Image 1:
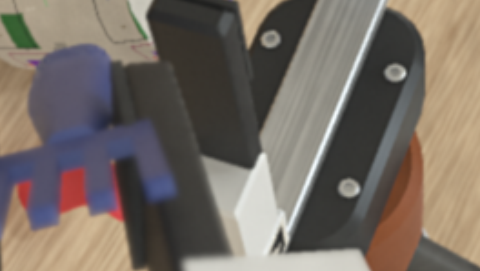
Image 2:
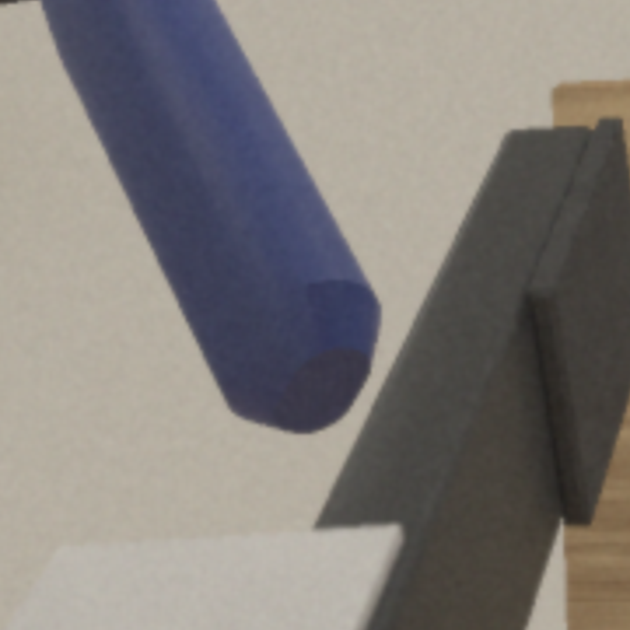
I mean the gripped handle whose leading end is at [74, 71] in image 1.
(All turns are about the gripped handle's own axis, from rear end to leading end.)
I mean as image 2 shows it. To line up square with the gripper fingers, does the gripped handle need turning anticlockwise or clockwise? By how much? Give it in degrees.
Anticlockwise, 11 degrees
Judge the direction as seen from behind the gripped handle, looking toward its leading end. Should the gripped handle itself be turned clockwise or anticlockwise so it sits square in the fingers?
Clockwise
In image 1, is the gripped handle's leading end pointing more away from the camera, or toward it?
Away
